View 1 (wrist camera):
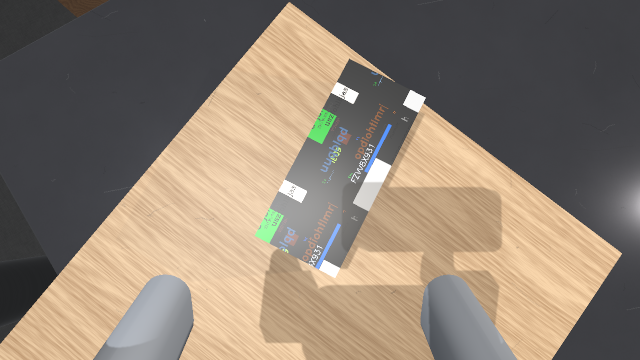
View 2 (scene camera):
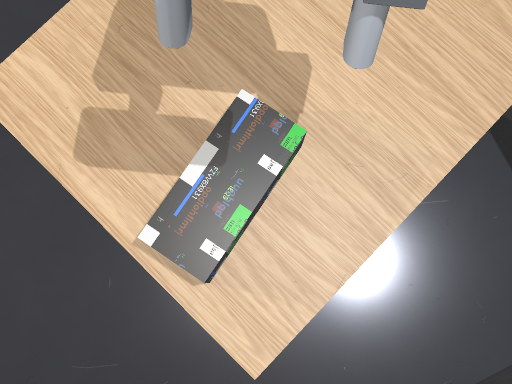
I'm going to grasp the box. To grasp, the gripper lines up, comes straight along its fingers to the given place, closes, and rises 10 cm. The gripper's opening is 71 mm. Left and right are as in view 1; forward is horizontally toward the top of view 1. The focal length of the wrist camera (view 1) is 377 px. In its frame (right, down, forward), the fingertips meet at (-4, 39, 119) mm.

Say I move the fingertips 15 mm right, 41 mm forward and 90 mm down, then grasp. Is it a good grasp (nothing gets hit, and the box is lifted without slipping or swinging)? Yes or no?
No
